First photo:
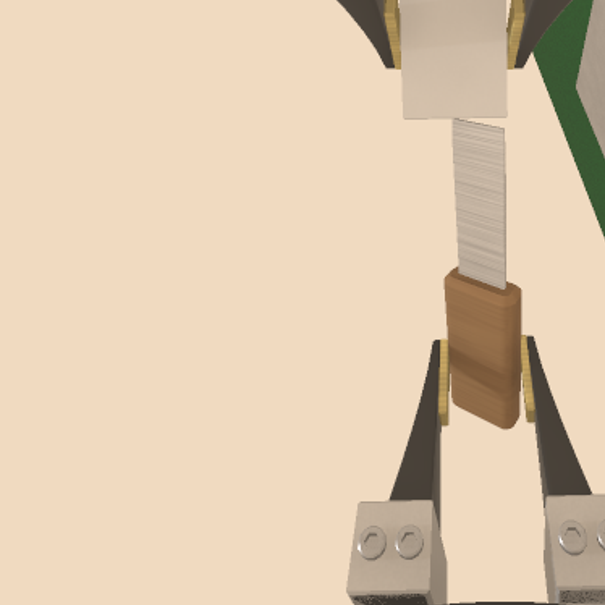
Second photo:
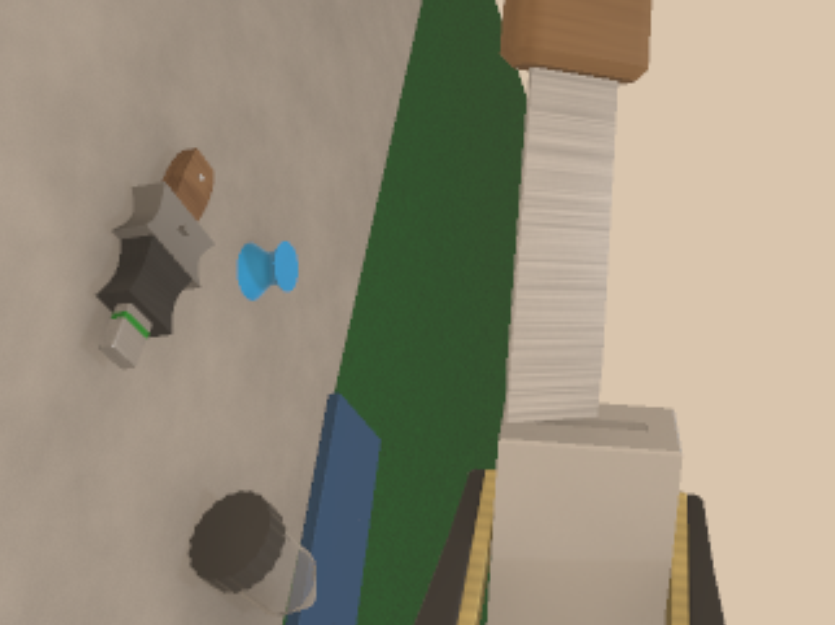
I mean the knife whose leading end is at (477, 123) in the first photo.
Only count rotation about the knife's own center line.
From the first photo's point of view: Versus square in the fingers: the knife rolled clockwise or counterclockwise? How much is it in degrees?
Clockwise, 31 degrees
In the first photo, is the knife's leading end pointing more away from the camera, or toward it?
Toward
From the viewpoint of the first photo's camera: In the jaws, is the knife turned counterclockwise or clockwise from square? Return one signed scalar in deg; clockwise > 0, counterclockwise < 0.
31
